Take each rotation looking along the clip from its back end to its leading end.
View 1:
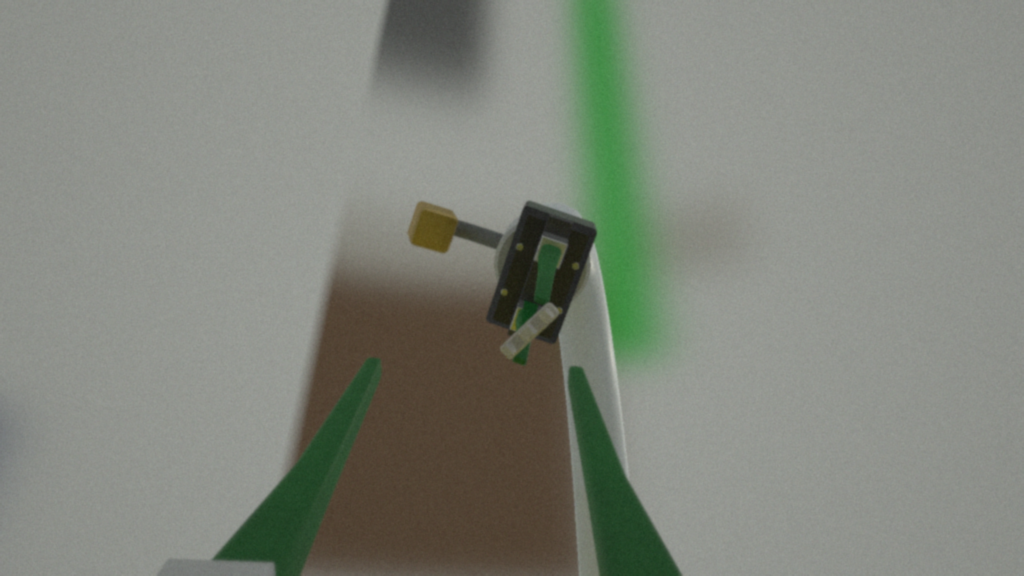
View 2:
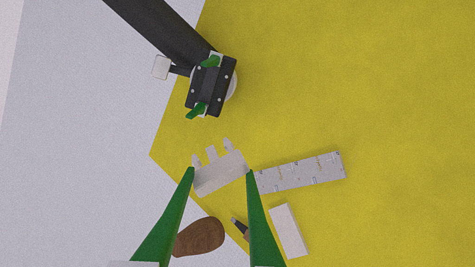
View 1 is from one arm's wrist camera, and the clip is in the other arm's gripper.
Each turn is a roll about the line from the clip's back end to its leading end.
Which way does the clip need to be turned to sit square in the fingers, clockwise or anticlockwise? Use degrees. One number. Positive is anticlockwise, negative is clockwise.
-27
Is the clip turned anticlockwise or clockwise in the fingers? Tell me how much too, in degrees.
Anticlockwise, 27°
